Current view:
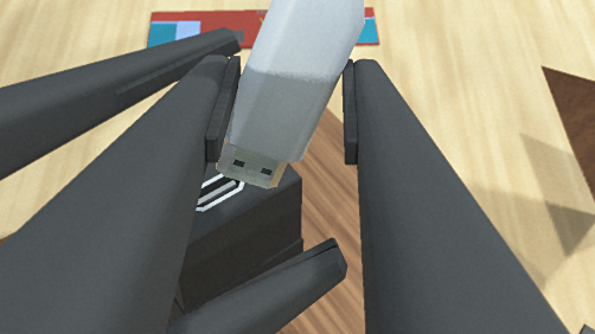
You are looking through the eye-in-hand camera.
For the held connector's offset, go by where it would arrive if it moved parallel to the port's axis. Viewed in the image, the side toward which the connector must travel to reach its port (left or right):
Left

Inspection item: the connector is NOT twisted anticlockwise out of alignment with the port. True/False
True

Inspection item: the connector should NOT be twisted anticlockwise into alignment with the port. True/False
False

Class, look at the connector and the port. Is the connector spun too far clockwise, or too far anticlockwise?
clockwise

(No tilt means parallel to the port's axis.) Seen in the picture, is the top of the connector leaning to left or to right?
right

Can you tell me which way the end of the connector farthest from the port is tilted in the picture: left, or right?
Right

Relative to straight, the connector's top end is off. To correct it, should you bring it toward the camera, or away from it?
toward

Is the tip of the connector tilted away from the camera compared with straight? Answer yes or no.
no

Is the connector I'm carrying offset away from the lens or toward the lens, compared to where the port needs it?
It's offset toward the lens.

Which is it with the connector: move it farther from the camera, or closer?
Move it farther from the camera, 14.9 mm.
